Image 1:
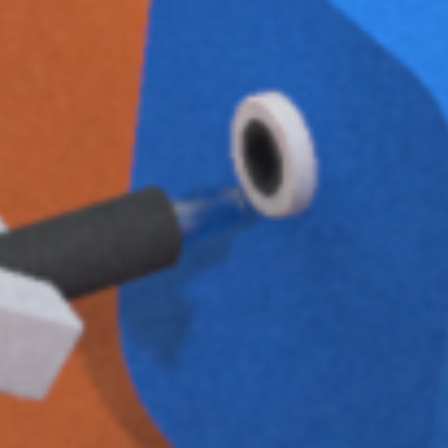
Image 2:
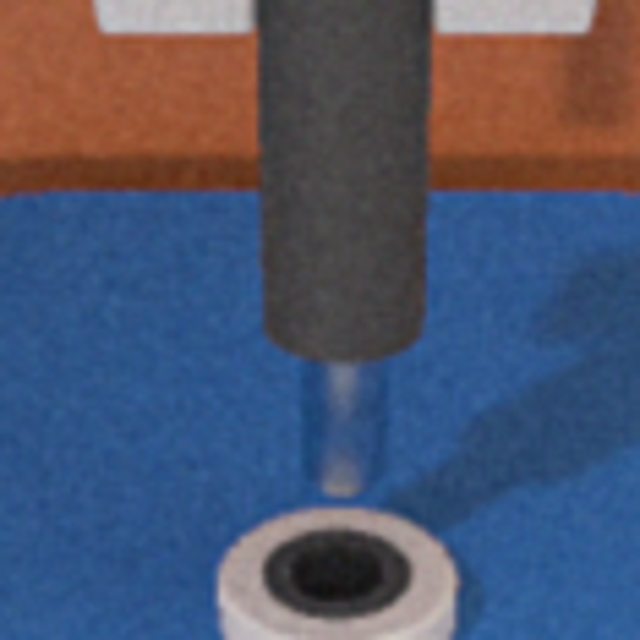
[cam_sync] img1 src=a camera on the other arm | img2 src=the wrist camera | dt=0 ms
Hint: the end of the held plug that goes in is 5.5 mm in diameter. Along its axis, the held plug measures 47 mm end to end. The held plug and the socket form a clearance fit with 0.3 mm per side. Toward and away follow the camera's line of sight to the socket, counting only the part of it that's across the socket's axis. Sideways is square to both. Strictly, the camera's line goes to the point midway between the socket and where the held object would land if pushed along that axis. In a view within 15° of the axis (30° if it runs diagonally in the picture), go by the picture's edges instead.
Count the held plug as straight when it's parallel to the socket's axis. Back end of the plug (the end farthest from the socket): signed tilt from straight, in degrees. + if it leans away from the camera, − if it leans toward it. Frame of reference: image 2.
3°
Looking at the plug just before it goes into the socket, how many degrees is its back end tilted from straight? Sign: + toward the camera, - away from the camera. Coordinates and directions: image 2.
-3°
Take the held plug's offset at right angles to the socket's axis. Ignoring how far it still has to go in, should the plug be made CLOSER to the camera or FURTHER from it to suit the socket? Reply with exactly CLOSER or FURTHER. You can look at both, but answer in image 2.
CLOSER
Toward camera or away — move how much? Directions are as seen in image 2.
5.9 mm toward the camera.
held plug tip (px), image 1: (235,202)
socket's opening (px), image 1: (261,157)
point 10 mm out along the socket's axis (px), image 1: (196,175)
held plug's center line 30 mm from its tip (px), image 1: (28,269)
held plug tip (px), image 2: (343,478)
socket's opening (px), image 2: (337,573)
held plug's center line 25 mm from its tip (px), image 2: (344,104)
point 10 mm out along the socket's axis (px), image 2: (336,439)
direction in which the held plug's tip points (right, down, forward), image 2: [0.00, 0.79, 0.62]
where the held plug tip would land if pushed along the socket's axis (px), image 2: (343,518)
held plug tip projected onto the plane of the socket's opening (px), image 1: (255,196)
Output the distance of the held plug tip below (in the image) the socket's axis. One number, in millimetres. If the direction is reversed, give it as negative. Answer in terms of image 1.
+4.3
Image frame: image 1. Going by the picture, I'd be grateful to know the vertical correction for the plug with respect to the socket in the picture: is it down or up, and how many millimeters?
Up, 4.3 mm
